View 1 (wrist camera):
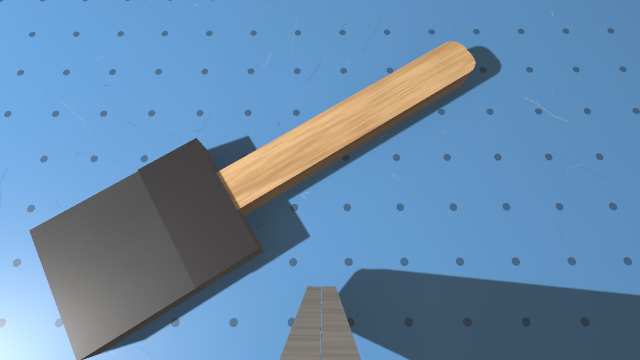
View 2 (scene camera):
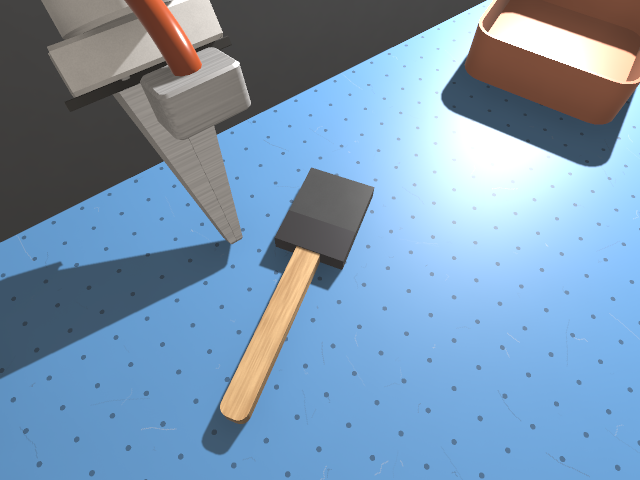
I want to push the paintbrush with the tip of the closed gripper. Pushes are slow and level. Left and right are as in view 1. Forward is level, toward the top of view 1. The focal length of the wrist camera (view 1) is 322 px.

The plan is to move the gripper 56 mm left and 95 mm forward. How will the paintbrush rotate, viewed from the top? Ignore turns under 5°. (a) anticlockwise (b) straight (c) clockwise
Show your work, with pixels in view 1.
The push goes from (321, 302) to (197, 78).
In view 1, it goes mostly up.
The center of mass is at (235, 191).
The push's line passes right of the center of mass.
Pushing up, right of the center of mass, turns it counterclockwise.
Answer: a

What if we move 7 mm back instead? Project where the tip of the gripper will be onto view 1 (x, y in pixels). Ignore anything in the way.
(320, 323)

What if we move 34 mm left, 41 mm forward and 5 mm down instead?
(240, 197)

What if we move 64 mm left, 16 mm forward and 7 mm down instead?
(165, 259)

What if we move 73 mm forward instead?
(321, 123)
